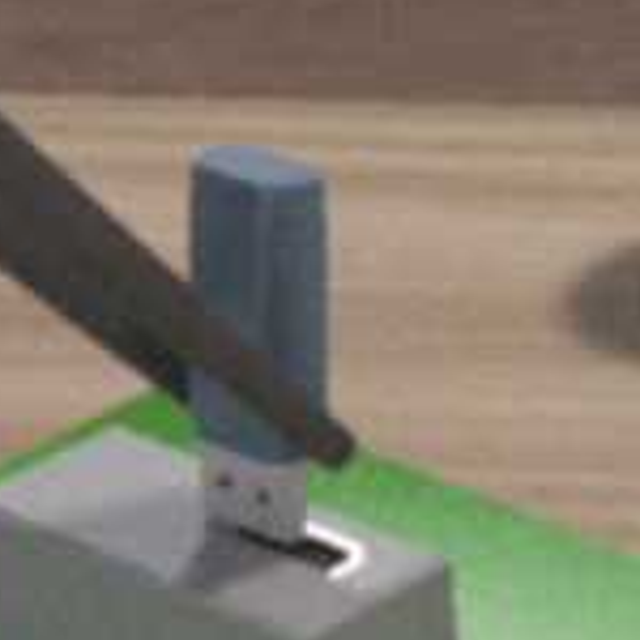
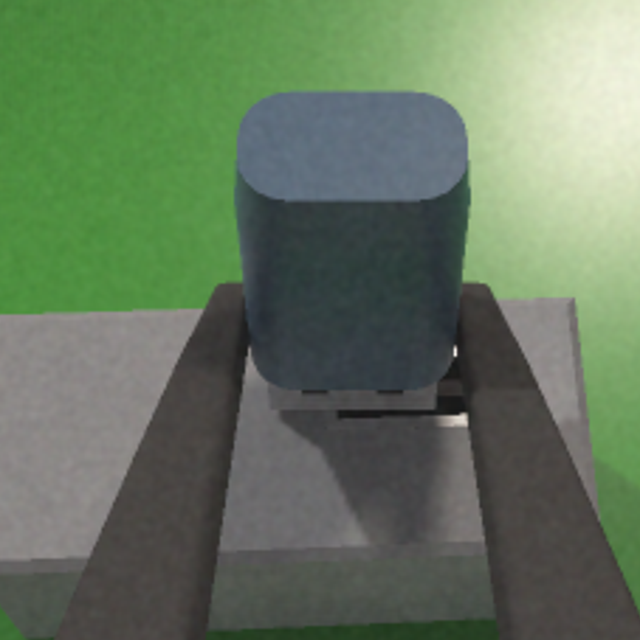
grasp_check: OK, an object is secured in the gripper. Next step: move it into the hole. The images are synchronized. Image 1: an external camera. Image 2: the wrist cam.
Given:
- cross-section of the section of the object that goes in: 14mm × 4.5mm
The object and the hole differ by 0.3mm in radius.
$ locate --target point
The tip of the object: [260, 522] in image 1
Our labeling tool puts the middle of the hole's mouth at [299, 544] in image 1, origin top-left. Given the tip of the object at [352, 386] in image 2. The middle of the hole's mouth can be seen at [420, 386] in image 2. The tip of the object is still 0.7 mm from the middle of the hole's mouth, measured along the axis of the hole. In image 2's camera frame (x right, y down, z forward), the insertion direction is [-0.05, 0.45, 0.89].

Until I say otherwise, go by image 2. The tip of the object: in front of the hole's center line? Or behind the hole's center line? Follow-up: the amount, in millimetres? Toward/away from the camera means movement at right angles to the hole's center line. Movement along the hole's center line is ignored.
1.7 mm in front

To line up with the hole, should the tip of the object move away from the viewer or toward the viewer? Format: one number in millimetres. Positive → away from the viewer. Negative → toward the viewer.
1.7

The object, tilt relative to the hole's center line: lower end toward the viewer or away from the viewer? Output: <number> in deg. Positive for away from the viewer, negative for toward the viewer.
-7

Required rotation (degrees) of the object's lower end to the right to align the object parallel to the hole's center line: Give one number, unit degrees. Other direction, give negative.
-5
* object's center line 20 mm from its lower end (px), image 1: [258, 343]
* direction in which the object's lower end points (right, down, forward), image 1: [-0.02, 0.96, 0.29]
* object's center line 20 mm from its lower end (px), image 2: [352, 278]
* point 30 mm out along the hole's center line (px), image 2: [456, 270]
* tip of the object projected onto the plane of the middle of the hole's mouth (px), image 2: [352, 389]
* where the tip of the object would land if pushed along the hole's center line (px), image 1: [261, 528]

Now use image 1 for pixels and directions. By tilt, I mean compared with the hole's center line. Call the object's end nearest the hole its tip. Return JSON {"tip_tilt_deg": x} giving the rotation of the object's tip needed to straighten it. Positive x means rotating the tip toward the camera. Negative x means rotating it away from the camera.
{"tip_tilt_deg": -7}

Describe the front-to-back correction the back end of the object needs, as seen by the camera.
Leaning toward the camera

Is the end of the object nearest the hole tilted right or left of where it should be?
left
